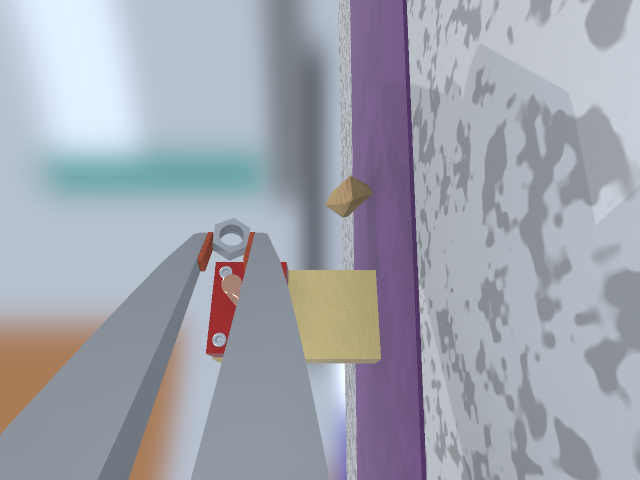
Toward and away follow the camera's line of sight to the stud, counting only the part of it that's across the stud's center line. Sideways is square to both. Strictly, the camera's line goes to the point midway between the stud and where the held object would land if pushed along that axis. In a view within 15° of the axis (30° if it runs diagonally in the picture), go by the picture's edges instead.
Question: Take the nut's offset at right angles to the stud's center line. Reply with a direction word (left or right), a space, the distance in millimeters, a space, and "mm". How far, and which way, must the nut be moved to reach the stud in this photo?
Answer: left 7.7 mm
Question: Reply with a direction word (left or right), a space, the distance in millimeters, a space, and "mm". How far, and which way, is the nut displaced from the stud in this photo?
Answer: right 7.7 mm
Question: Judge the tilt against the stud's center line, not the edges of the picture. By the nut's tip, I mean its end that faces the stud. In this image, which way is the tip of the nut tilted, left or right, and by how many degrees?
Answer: Left, 14 degrees
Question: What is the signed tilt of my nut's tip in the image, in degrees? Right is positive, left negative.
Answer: -14°
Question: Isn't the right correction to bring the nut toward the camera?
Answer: Yes
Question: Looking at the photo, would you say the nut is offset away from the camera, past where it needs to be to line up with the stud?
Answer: Yes
